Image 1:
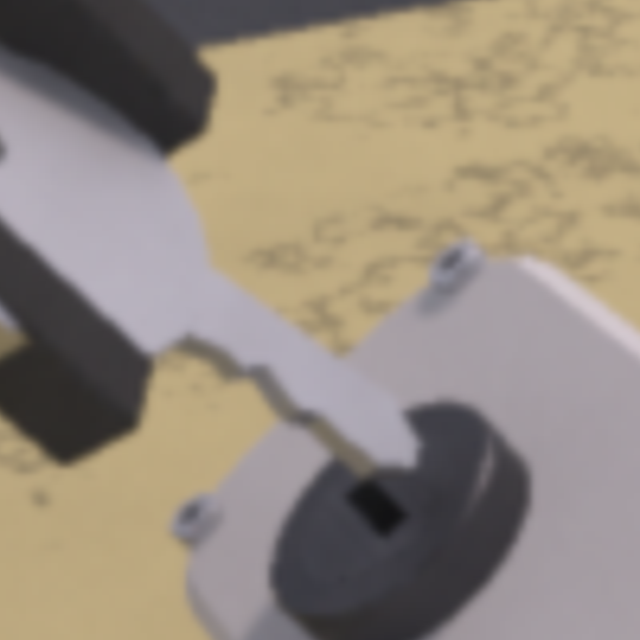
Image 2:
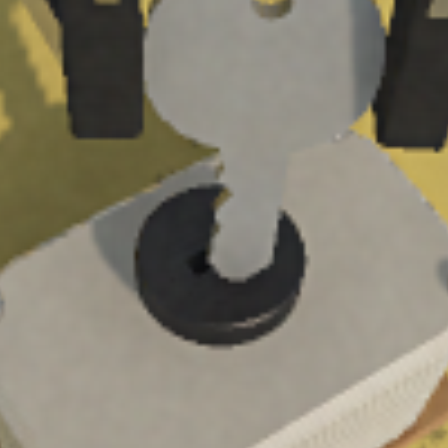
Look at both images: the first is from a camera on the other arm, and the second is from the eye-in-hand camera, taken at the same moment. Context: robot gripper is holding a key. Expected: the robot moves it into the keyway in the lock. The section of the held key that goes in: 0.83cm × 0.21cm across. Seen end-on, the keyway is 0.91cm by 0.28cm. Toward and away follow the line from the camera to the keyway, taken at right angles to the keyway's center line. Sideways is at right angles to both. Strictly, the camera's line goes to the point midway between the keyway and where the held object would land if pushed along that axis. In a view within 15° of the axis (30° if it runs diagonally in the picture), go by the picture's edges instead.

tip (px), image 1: (407, 462)
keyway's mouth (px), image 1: (376, 506)
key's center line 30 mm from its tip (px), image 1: (84, 235)
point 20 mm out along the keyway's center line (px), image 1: (208, 334)
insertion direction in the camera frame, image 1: [0.58, 0.58, 0.57]
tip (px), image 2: (233, 273)
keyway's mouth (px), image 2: (221, 252)
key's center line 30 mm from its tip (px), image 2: (260, 74)
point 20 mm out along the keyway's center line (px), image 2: (232, 157)
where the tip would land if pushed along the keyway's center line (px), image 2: (232, 279)
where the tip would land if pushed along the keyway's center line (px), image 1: (419, 474)
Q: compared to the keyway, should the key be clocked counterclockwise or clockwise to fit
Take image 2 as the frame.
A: counterclockwise
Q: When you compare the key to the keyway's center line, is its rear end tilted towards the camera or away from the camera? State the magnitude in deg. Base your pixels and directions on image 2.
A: away, 14°
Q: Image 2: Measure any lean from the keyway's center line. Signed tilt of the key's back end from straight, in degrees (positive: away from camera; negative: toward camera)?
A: +14°
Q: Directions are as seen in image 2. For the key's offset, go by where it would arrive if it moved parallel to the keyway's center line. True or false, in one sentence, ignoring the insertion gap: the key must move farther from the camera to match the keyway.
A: True, it must move farther from the camera.
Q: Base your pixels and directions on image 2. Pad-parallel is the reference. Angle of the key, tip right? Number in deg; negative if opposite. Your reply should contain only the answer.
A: -3
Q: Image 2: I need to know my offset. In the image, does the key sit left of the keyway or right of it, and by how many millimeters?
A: Right of it, 1.9 mm
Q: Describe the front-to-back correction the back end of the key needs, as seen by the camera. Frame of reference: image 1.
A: Leaning toward the camera
